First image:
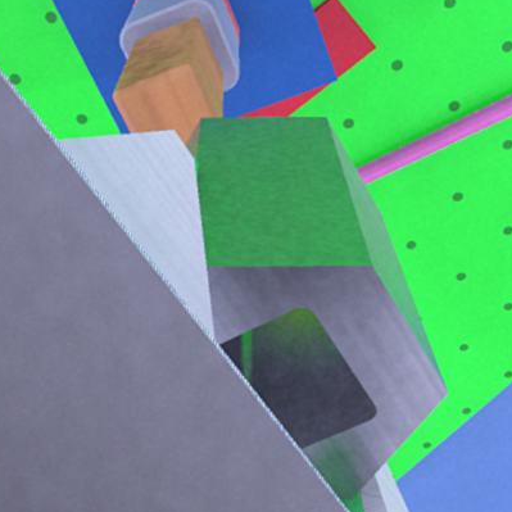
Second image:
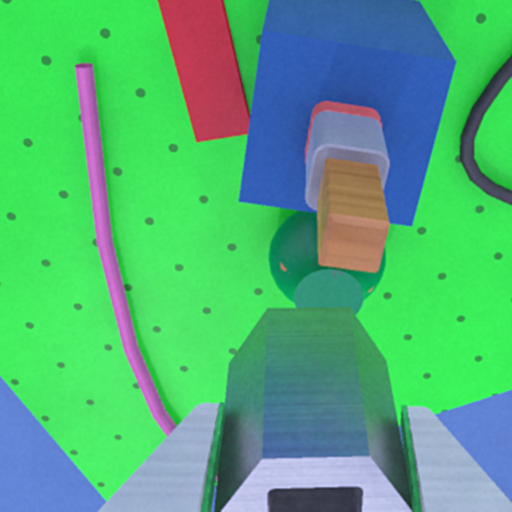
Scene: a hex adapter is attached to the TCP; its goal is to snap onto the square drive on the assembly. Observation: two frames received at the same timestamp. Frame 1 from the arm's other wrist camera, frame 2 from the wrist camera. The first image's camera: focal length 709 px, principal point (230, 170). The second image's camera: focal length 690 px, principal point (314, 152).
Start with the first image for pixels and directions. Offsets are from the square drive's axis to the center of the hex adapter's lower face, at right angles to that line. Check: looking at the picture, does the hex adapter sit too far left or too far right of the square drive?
Too far right
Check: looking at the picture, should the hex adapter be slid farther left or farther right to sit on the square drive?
Farther left
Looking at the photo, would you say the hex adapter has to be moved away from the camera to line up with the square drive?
No
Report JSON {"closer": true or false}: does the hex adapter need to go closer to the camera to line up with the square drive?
{"closer": true}
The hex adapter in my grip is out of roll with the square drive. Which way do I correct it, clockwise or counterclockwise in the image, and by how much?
Clockwise, by 9°.
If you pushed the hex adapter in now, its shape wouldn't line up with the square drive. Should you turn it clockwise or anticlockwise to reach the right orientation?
Turn it clockwise.
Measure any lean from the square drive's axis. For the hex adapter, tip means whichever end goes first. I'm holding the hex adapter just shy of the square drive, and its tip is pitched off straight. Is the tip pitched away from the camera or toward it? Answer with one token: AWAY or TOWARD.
AWAY
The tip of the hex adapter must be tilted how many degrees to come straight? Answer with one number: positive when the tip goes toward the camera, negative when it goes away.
+2°
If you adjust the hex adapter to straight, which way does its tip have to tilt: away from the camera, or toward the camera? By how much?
Toward the camera, 2 degrees
